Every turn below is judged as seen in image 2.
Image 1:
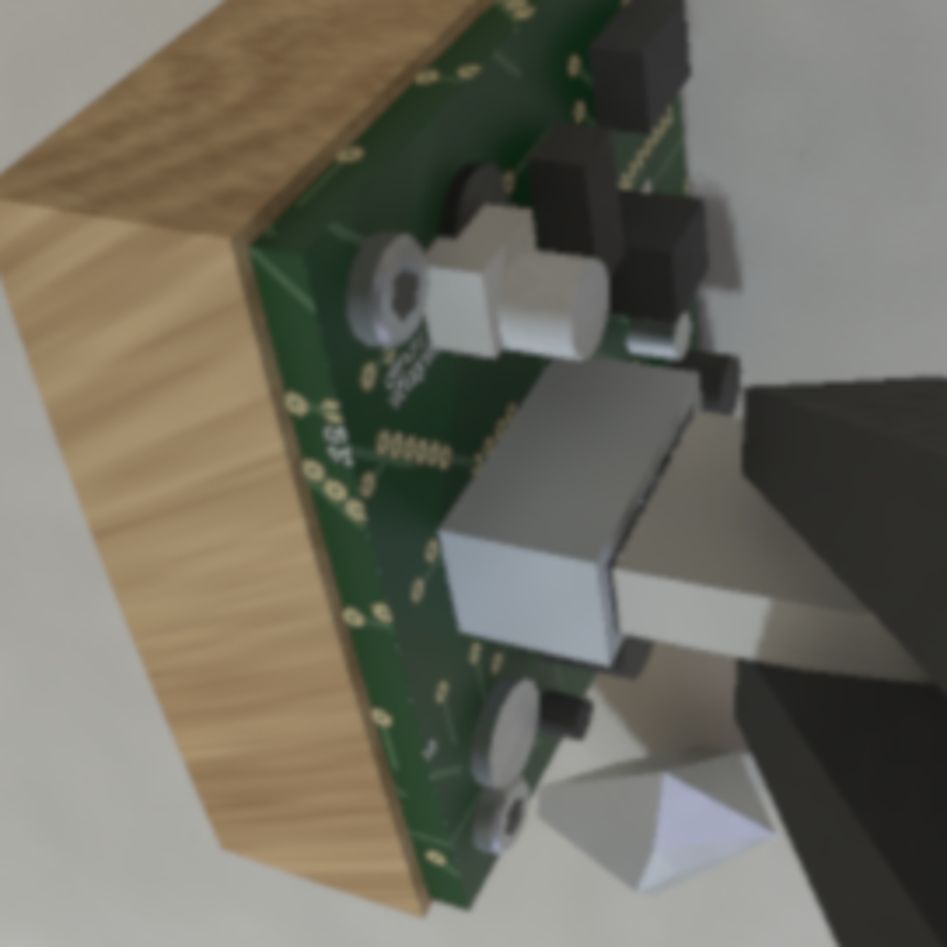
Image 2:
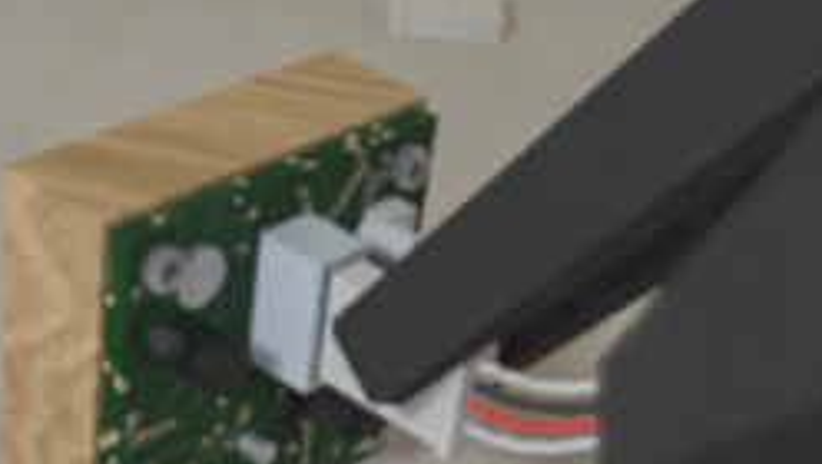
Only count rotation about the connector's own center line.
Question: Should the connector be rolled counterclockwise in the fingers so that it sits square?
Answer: No
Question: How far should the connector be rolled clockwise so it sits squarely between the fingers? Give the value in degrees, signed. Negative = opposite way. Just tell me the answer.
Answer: 26
